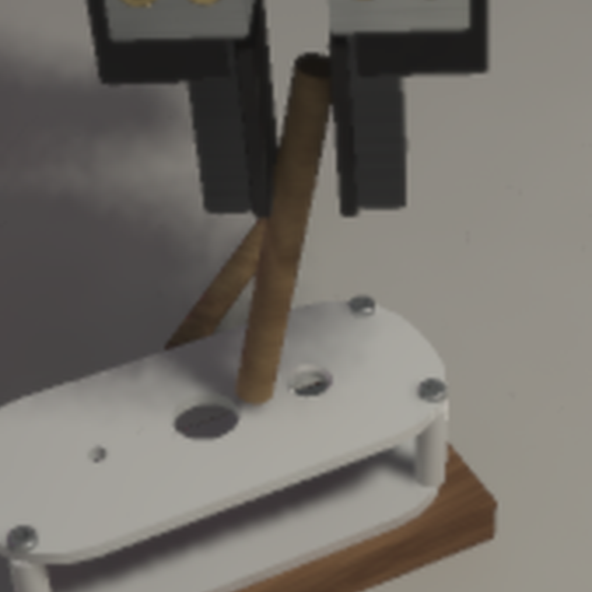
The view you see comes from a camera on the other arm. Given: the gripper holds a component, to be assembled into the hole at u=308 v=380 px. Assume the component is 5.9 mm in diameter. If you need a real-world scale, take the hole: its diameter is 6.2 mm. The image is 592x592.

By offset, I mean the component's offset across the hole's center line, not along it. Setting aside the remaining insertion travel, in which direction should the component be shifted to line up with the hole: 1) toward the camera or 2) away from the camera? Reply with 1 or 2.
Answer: 2

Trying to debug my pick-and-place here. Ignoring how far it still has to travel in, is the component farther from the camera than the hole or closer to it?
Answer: Closer

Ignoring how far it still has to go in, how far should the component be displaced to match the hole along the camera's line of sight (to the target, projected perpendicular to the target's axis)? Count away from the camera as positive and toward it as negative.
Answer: +4.0 mm

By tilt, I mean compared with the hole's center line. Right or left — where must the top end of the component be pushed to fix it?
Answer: It must be pushed to the left.

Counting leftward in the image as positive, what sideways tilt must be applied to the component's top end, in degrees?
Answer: 10°

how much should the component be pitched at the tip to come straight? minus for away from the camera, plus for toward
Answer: +2°

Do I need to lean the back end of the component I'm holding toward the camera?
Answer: No.

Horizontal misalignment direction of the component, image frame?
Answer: left
